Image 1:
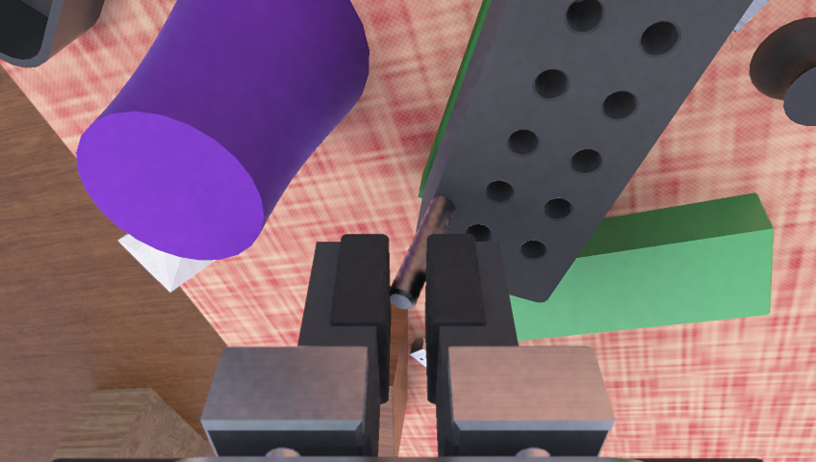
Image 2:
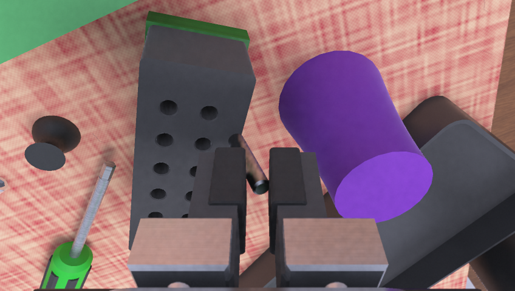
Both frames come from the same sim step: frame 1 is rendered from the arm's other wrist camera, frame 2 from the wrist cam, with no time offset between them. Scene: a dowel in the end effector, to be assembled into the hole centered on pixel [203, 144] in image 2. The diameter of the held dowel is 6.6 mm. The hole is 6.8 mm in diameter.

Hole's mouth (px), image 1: (499, 192)
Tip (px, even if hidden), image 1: (443, 204)
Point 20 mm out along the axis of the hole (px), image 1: (496, 248)
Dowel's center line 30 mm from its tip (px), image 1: (403, 294)
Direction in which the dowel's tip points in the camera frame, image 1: [0.33, -0.68, 0.65]
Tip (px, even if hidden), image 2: (235, 139)
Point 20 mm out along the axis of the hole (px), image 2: (204, 177)
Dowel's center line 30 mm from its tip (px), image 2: (260, 185)
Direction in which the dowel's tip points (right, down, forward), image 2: [-0.33, -0.54, 0.77]
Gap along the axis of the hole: 2.5 mm
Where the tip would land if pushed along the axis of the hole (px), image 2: (234, 135)
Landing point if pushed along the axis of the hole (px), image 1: (444, 197)
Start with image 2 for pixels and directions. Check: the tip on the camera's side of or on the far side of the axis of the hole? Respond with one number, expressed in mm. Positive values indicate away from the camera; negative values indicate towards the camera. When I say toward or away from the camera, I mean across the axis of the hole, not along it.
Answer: -3.1
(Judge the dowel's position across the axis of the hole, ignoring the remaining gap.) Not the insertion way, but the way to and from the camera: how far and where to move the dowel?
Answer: 3.1 mm farther from the camera
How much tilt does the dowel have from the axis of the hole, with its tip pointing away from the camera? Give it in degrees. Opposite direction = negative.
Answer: 3
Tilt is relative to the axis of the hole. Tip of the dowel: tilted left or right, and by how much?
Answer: Left by 11°
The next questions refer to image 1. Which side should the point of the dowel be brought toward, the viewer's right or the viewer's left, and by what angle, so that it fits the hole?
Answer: The viewer's left, 11°
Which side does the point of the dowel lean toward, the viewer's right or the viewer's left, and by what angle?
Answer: The viewer's right, 11°
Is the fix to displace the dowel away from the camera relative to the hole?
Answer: No
